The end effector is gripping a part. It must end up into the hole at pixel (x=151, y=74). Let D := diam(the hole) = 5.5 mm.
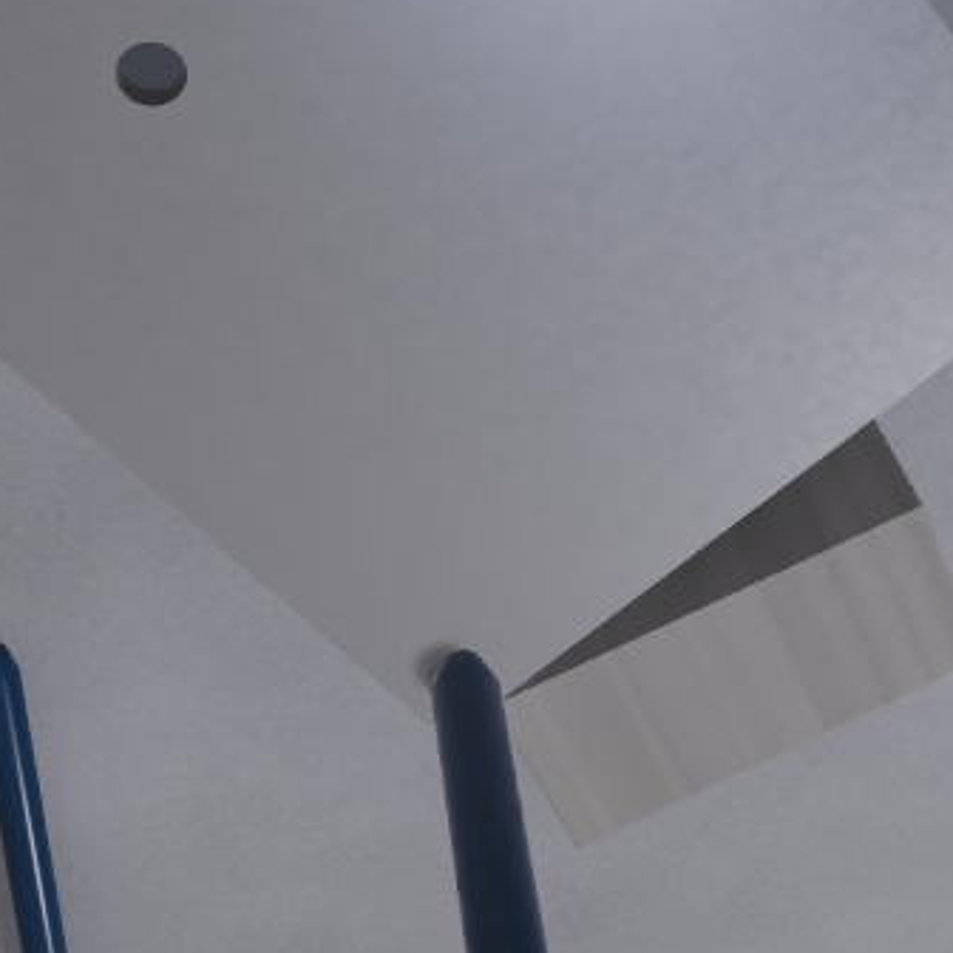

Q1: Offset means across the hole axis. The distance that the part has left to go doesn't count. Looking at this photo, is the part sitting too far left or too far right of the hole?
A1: It's sitting too far right.
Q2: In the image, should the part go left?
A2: Yes
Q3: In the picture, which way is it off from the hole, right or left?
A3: right
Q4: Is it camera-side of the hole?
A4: No.
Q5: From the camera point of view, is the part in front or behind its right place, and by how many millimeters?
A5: Behind, 28 mm
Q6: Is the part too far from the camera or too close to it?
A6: Too far from the camera, by 28 mm.
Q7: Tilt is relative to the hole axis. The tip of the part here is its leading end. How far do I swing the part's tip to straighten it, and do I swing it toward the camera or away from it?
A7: 2°, away from the camera
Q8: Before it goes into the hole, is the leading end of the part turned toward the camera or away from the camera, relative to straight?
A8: toward
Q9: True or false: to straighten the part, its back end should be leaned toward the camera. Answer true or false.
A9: true
